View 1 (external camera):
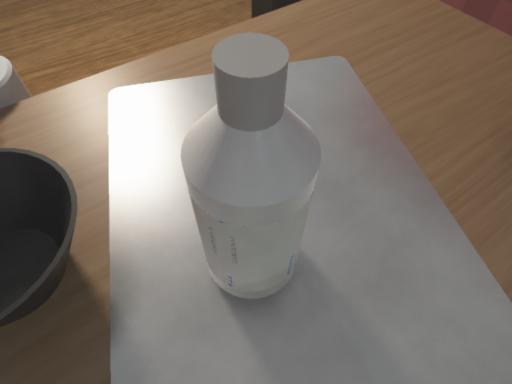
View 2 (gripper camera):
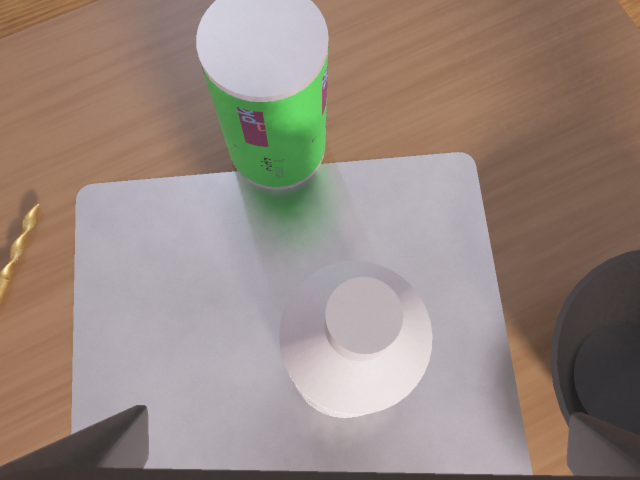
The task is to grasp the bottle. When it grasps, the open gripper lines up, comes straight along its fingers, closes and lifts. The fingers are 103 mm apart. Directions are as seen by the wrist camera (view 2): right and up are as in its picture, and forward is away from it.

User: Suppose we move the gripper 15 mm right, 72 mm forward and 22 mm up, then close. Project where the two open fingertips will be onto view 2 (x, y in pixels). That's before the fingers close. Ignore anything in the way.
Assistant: (246, 310) and (530, 315)

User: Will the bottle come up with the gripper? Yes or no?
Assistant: Yes
